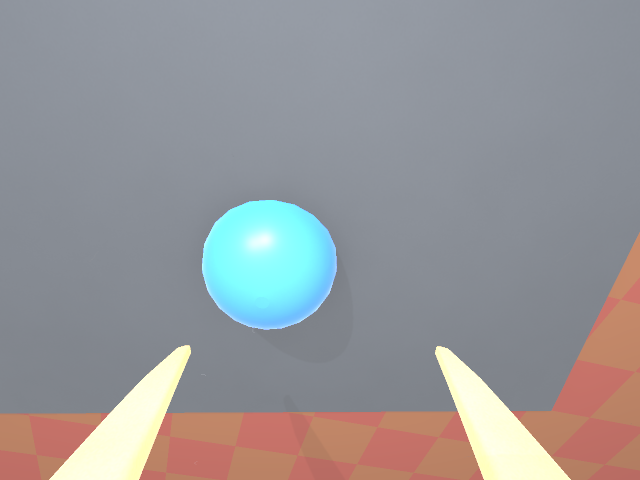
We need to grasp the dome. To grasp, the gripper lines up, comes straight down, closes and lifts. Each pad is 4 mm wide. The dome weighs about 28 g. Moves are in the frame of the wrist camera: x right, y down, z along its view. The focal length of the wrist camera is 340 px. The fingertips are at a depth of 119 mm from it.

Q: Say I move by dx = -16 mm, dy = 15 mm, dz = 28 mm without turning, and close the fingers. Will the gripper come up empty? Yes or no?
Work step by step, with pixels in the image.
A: Open fingertips: (179, 361) and (377, 362)
Their height above the table: 19 mm
Way in: clear.
Between the pads: nothing. They close 16 mm to the side of it.
Answer: Yes
